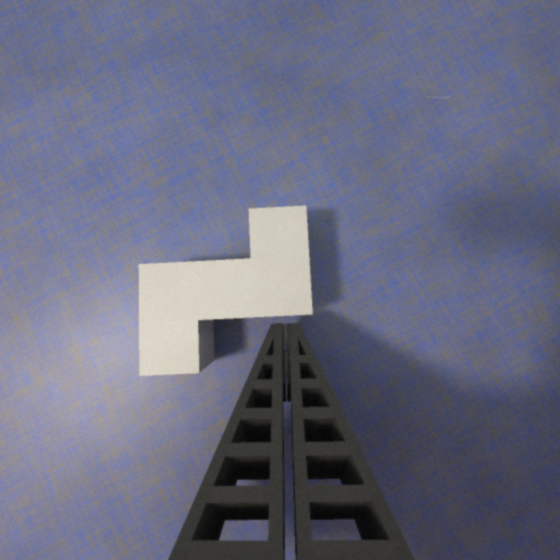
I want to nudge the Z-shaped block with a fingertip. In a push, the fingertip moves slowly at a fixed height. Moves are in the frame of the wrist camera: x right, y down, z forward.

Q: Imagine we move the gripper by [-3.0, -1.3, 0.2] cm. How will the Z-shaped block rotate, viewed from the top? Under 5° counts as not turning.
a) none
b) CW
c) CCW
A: a

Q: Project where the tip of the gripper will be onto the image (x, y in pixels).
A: [217, 302]
